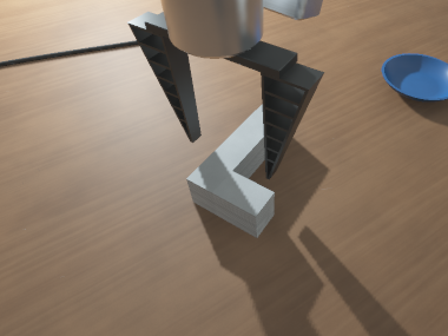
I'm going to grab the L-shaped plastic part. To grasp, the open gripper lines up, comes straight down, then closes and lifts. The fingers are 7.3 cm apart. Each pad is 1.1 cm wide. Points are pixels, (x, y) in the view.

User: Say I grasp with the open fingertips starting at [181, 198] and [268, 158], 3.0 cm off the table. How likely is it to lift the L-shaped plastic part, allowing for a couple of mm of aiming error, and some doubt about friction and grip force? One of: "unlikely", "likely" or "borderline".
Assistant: borderline
